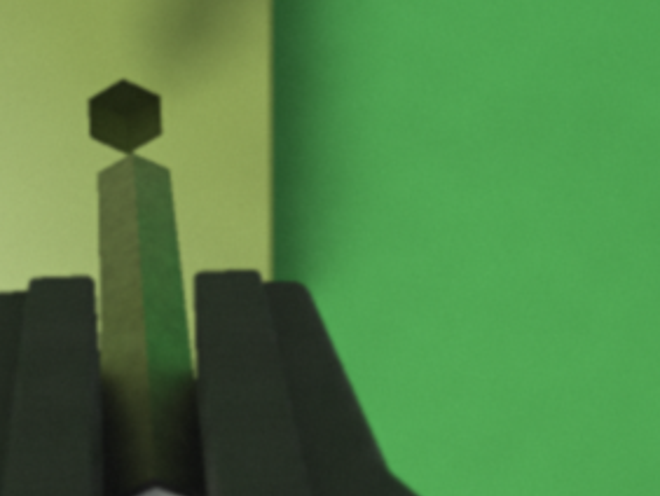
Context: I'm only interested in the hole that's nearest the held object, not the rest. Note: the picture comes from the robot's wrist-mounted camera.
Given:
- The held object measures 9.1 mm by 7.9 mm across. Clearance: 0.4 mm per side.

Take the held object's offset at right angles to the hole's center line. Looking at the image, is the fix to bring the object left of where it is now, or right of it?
The fix is to bring it left.
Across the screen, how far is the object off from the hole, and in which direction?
0.7 mm to the right
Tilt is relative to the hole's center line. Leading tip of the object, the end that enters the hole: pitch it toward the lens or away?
Away
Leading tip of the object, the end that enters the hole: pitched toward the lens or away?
Toward the lens
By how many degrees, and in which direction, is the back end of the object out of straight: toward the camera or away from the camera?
4.1°, away from the camera
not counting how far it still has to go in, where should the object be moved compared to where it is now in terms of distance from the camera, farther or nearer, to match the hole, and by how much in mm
nearer, 2.9 mm
